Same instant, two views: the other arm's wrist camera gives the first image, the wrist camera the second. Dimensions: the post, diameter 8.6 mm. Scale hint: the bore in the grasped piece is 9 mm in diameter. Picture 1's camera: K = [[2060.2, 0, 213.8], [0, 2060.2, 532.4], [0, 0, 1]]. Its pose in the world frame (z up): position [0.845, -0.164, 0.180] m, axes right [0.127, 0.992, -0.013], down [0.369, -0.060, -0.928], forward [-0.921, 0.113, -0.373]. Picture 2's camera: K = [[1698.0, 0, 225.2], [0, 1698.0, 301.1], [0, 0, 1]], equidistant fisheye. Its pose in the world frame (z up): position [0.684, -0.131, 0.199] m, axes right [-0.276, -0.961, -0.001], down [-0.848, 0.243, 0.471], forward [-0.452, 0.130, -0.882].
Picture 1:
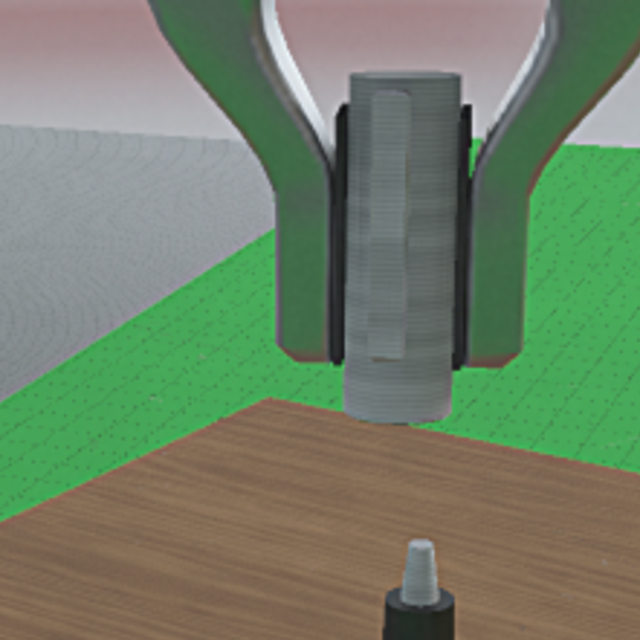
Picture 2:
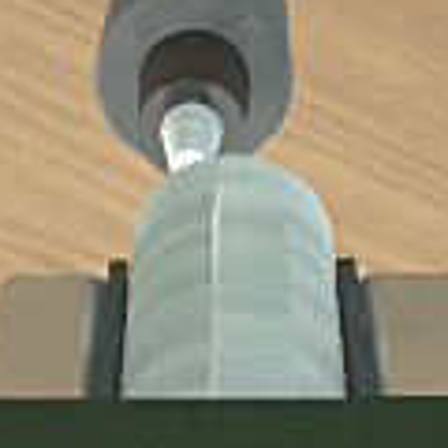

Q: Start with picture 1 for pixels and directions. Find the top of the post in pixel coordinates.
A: (421, 544)
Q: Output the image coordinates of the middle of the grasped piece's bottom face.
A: (397, 413)
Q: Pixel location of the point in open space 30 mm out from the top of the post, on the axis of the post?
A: (428, 277)
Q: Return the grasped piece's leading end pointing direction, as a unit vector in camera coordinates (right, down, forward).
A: [0.00, 0.96, 0.29]
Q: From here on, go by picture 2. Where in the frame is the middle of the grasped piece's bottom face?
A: (231, 239)
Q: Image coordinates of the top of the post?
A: (189, 167)
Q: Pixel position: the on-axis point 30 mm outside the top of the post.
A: (178, 400)
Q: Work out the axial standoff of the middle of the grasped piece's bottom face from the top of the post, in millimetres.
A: 15.8 mm
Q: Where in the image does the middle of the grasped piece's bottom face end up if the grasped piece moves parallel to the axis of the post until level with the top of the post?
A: (231, 135)
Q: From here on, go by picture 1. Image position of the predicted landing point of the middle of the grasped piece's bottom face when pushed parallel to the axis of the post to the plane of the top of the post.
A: (394, 551)
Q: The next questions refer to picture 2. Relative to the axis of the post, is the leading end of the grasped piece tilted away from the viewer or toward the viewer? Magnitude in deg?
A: toward, 5.4°
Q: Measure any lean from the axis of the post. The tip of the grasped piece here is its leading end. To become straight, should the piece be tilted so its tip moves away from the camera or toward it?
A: It should be tilted so its tip moves away from the camera.
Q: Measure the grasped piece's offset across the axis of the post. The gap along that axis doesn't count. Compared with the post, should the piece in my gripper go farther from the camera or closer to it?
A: It should go farther from the camera.
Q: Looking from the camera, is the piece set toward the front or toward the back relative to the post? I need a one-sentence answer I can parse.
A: It is set toward the front.
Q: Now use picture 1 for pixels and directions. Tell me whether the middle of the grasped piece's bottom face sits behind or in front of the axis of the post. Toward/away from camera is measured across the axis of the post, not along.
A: in front
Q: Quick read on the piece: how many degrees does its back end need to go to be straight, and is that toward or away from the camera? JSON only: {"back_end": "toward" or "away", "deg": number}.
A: {"back_end": "toward", "deg": 5.4}
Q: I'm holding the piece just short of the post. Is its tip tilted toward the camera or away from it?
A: Toward the camera.
